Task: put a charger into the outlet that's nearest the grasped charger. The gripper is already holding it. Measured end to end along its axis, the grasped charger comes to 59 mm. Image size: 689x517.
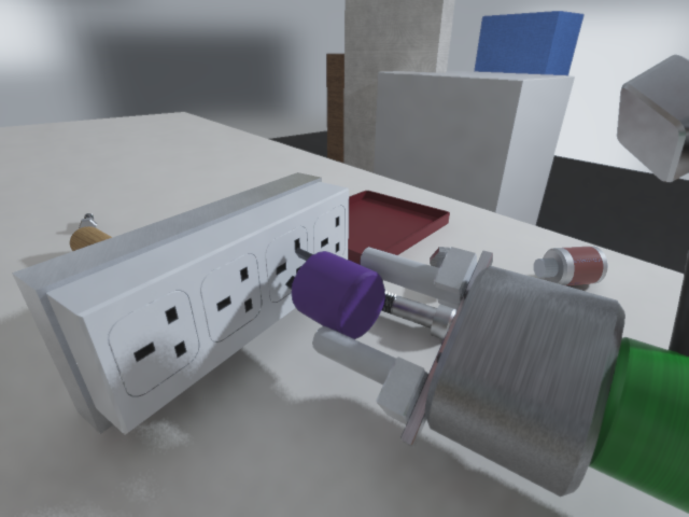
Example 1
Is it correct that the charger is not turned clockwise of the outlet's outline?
Yes

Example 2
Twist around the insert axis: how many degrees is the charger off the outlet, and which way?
31°, counterclockwise

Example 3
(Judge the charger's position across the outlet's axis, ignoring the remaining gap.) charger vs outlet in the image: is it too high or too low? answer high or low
low

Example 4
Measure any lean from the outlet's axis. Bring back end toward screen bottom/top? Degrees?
Toward screen top, 5°

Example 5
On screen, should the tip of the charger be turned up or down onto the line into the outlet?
down

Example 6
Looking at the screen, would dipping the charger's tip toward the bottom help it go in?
Yes

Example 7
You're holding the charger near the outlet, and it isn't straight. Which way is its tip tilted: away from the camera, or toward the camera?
away

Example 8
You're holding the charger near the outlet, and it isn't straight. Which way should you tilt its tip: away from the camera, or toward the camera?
toward

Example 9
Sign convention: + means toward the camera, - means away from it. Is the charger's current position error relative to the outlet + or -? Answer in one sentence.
The error is -.
